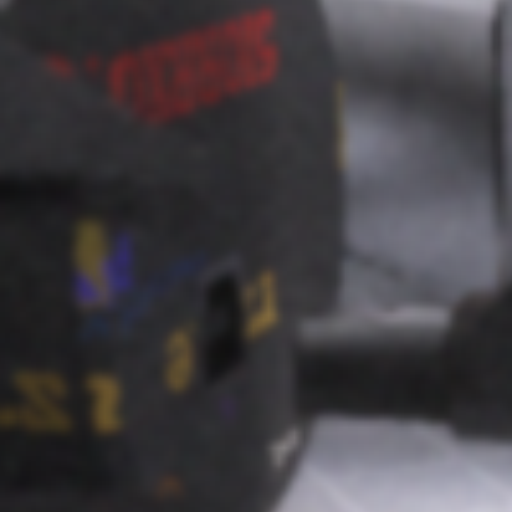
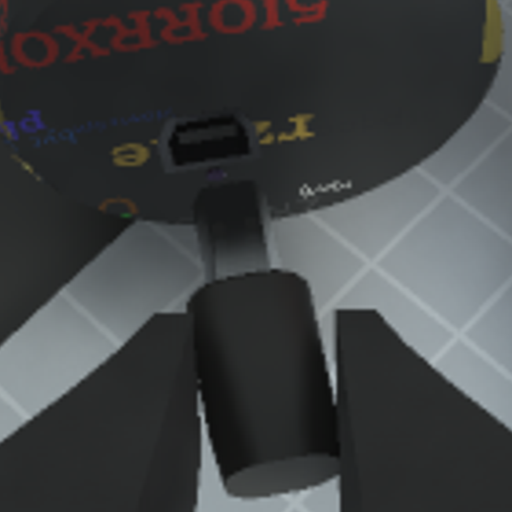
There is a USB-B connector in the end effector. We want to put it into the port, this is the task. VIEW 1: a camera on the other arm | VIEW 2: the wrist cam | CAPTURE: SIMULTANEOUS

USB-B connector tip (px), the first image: (308, 357)
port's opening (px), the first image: (222, 326)
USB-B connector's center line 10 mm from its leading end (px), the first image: (435, 363)
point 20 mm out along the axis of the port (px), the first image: (473, 339)
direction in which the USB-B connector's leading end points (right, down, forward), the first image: [-0.93, -0.04, 0.36]
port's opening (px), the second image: (208, 140)
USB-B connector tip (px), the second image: (228, 200)
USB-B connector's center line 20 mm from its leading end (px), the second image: (261, 365)
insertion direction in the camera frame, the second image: [-0.16, -0.92, 0.37]
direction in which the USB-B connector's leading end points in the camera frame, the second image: [-0.20, -0.91, 0.36]
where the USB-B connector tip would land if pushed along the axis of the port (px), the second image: (221, 150)
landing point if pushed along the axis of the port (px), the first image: (229, 353)
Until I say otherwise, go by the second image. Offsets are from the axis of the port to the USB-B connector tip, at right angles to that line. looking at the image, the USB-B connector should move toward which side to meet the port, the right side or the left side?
the left side
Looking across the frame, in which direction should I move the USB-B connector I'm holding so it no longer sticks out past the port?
To the left.
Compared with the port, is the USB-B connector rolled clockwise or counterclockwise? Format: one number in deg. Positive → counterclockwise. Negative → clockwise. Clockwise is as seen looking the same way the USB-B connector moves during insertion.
-3
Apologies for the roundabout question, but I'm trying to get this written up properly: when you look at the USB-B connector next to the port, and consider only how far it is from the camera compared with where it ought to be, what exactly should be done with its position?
Move it closer to the camera
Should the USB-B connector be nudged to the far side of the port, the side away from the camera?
No
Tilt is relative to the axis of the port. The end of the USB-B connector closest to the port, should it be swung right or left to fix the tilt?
It should be swung right.
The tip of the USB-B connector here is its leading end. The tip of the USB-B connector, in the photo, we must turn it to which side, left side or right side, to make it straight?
right
